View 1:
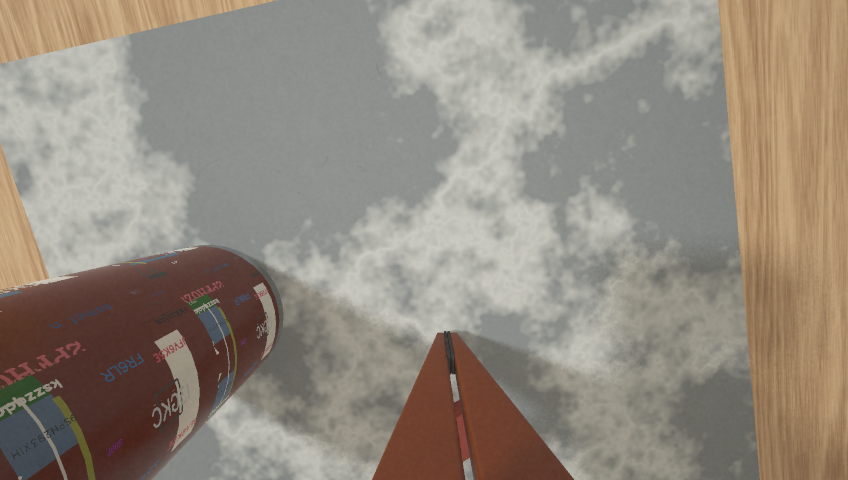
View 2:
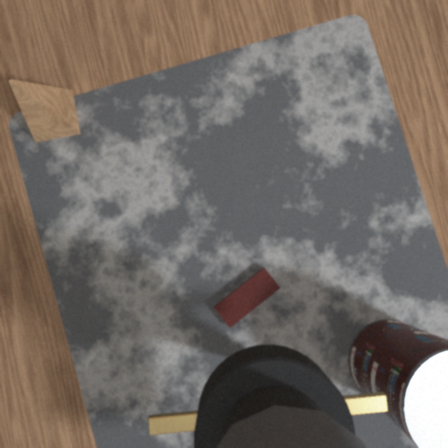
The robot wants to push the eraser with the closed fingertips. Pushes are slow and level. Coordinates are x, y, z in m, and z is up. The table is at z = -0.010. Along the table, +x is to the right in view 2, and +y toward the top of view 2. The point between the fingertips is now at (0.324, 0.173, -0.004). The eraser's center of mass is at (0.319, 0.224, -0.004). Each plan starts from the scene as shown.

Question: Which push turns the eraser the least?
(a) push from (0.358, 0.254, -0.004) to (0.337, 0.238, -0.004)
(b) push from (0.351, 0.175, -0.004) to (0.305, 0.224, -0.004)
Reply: (a)

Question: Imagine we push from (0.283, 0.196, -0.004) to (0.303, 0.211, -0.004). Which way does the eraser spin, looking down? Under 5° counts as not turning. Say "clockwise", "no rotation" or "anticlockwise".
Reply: no rotation

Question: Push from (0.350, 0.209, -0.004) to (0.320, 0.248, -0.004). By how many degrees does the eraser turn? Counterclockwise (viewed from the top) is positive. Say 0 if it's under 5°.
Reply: 54

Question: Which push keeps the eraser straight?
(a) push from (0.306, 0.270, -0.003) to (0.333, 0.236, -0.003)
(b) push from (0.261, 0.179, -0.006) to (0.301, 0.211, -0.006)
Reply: (b)

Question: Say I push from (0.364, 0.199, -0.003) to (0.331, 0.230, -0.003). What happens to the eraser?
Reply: It slides, and turns counterclockwise by about 20° (seen from above).

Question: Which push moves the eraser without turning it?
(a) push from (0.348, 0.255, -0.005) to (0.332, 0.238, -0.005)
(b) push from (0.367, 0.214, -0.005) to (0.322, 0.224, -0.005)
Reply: (a)

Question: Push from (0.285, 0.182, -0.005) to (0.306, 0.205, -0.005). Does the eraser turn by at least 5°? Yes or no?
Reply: No

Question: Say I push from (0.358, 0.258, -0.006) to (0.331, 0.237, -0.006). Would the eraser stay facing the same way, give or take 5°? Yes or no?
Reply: Yes

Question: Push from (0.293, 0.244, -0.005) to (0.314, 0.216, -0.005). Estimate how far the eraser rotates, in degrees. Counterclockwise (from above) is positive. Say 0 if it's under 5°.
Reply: 34

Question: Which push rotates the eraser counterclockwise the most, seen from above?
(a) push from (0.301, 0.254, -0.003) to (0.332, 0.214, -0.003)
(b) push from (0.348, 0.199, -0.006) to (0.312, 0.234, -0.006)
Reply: (b)

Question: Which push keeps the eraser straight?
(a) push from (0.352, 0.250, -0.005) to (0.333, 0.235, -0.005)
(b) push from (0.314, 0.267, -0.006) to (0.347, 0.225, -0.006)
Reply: (a)

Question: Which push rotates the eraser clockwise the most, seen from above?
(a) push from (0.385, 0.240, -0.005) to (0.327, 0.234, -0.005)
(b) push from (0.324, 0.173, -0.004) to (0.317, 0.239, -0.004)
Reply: (b)

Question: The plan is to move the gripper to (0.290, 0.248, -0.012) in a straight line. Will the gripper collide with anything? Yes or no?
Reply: Yes
